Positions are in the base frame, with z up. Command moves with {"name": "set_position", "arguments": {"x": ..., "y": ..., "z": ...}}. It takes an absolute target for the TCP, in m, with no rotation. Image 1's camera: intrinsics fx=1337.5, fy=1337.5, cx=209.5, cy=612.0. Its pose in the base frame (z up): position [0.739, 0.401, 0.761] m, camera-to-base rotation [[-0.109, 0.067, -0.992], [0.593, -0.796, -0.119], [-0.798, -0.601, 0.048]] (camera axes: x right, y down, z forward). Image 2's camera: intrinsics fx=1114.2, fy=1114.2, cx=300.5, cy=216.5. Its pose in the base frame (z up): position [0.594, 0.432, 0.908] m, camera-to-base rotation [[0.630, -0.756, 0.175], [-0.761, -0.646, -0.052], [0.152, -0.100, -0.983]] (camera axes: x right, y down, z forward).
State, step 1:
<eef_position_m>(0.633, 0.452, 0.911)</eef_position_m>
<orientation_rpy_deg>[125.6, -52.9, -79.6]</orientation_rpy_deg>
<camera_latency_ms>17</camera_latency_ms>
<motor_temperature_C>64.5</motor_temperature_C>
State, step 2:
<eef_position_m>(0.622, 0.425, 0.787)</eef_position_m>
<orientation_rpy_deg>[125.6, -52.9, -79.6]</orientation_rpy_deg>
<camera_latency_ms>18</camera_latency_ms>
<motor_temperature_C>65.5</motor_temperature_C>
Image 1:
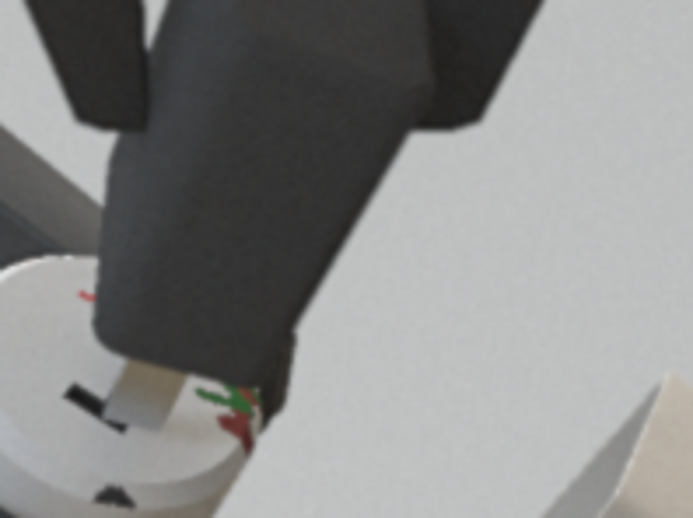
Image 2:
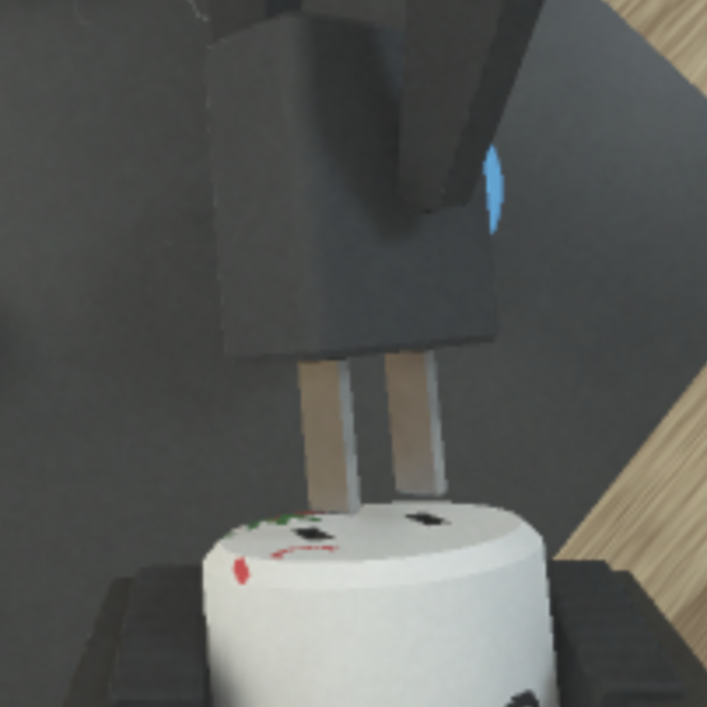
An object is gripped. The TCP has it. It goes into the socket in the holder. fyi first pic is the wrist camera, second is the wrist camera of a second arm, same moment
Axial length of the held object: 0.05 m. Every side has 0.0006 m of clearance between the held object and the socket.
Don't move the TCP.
{"name": "set_position", "arguments": {"x": 0.622, "y": 0.425, "z": 0.787}}
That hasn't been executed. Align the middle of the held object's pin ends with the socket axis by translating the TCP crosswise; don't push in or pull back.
{"name": "set_position", "arguments": {"x": 0.621, "y": 0.426, "z": 0.788}}
